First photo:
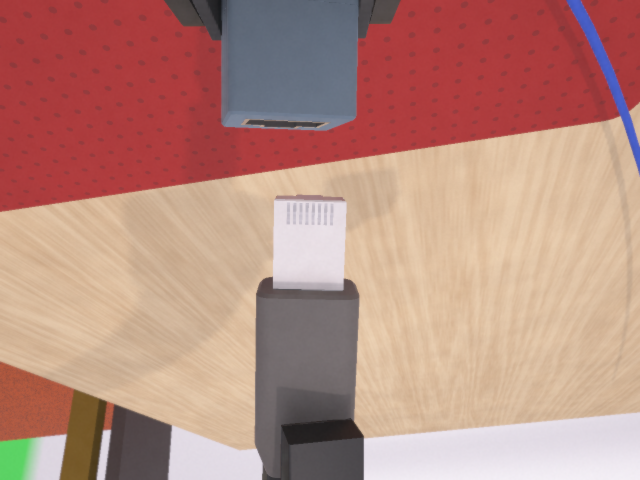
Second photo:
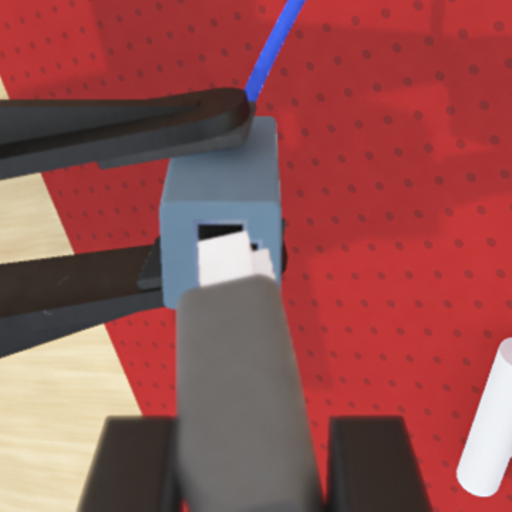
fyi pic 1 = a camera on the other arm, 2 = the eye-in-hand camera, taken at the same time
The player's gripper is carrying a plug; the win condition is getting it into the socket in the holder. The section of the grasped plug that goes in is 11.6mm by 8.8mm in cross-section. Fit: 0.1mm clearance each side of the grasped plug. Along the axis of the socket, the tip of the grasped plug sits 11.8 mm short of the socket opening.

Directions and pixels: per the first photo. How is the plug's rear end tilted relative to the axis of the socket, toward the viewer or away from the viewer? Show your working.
Tip at (310, 197)
30 mm back along its center line: (305, 368)
If it were straight, that would be at (308, 373)
The difference has a component of 4.6 px away from the viewer
At about 2.01 px/mm, that's 4.6 / 2.01 = 2.3 mm
Its rear end leans asin(2.3 / 30) = 4° that way, so its tip points toward the viewer
Answer: away
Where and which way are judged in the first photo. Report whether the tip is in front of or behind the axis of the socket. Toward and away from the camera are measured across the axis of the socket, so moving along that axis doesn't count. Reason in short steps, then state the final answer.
The first photo: tip at (310, 197), socket at (284, 123)
The second photo: tip at (231, 272), socket at (221, 258)
Let g be the gap along the axis, d the offset away from the first photo's camera, and s the offset to the right in the first photo
s ≈ 4.3 mm
In the first photo it looks 12.0 mm out along the axis: 0.99 g + 0.11 d = 12.0
In the second photo it looks 1.6 mm across the axis (right is positive): 0.96 d - 0.27 s = 1.6
Solving: g = 11.8 mm, d = 2.9 mm
Answer: behind
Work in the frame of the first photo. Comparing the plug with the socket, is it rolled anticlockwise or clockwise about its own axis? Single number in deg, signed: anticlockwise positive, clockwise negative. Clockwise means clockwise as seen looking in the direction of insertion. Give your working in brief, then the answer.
Across its tip, its midline runs from (275, 197) to (345, 198)
Matched to the socket, that would run from (275, 197) to (343, 198)
So it's rolled about 12° anticlockwise
Answer: +12
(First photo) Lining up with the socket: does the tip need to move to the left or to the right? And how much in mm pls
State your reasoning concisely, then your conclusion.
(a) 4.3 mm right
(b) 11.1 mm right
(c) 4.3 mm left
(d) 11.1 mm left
Tip at (310, 197), socket at (284, 123)
Gap along the axis ≈ 11.8 mm
Pushed straight in, it lands at (311, 125)
Its miss has a component of 26.7 px to the right
Scale that way ≈ 6.22 px/mm
Offset = 26.7 / 6.22 = 4.3 mm
Answer: c
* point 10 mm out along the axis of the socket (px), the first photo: (284, 186)
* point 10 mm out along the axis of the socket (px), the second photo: (218, 294)
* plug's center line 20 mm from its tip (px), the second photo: (241, 362)
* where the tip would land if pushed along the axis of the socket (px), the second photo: (233, 230)
